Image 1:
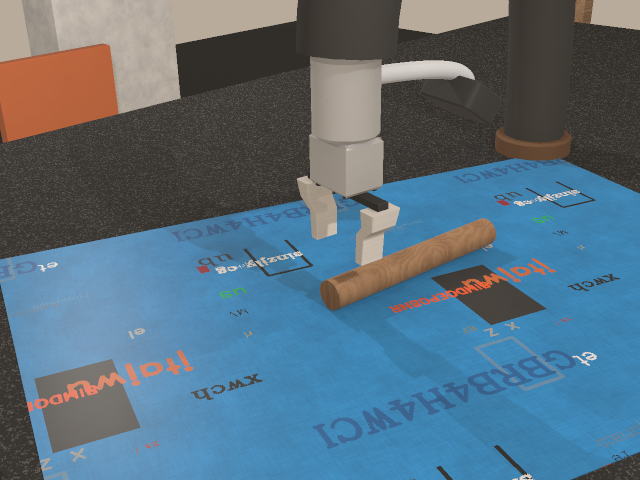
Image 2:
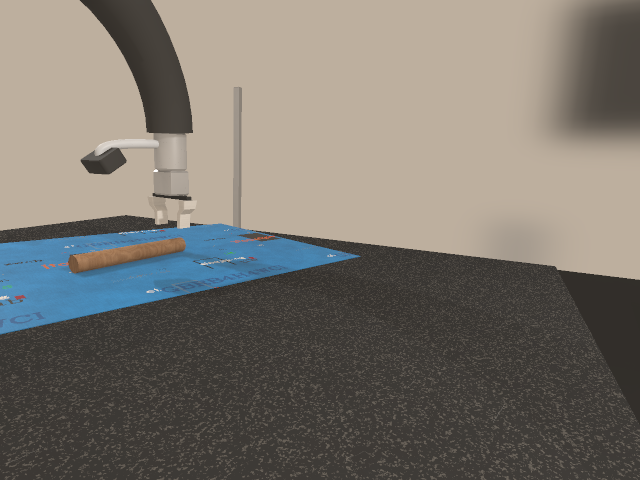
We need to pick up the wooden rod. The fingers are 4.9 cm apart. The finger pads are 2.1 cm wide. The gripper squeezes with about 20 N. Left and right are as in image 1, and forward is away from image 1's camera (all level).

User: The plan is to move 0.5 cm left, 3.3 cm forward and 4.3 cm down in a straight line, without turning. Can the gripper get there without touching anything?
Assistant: No
